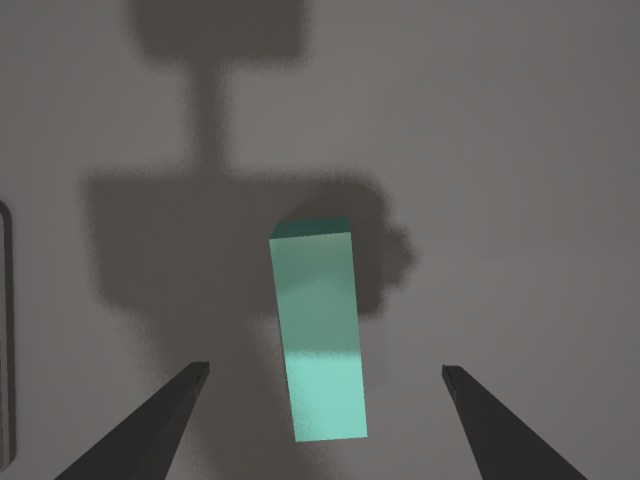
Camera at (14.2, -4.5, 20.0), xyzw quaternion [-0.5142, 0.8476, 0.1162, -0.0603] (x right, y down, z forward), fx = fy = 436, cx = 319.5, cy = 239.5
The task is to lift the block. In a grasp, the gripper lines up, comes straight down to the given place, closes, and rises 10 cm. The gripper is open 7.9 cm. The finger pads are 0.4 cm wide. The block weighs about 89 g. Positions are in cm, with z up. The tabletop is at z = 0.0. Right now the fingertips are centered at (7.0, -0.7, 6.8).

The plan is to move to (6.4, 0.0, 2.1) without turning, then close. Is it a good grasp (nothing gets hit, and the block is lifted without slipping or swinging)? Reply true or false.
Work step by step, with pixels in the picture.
Open fingertips: (229, 327) and (405, 329)
Their height above the table: 2.1 cm
Way in: clear.
The fingers overlap it by 1.1 cm from their tips.
Width at the pads: 3.2 cm
Once gripped, the pads press on it about 5° from head-on.
Weight: about 89 g
Center of mass: (321, 327), 0.2 cm horizontally from the middle of where it's gripped
The pads can hold that.
Answer: true

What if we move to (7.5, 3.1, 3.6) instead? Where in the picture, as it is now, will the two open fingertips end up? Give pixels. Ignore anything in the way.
(147, 354) and (335, 357)

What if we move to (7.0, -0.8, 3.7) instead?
(230, 325) and (424, 328)

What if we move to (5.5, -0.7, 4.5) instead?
(244, 366) and (443, 369)
